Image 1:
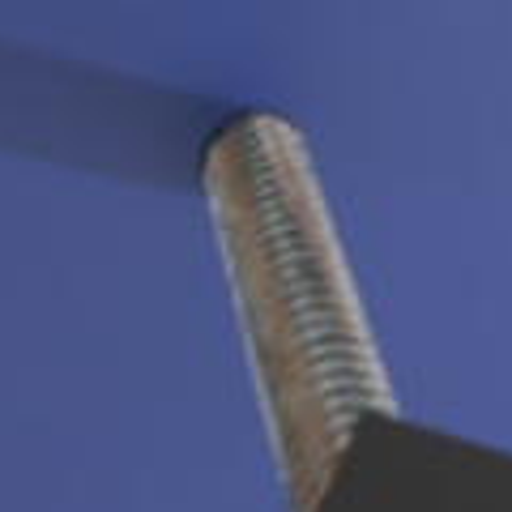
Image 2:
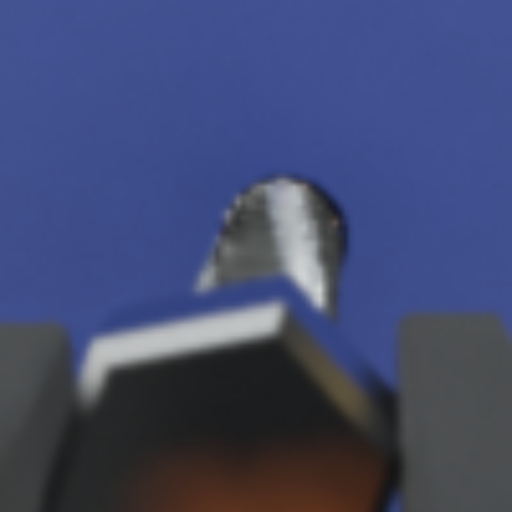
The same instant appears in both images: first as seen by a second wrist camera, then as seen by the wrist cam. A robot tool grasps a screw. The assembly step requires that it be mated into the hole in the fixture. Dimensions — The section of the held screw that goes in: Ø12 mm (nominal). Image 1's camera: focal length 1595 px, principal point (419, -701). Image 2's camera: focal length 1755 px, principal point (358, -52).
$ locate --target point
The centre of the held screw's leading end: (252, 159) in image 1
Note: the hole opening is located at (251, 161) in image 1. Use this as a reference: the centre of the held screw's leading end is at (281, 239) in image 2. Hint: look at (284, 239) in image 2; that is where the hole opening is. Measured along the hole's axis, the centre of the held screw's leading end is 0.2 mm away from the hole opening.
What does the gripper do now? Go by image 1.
It's lined up and straight, so guide it straight in.
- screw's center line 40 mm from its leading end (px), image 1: (330, 413)
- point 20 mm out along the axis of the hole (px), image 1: (284, 274)
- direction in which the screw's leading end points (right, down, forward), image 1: [-0.28, -0.09, 0.95]
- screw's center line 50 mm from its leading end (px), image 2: (250, 366)
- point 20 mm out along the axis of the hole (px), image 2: (276, 281)
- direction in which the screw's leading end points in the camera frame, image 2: [0.00, -0.01, 1.00]
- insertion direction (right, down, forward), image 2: [0.00, -0.02, 1.00]
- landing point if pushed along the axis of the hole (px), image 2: (281, 238)
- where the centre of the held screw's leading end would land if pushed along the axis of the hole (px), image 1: (252, 159)
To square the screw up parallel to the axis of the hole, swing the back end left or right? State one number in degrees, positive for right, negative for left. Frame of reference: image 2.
0
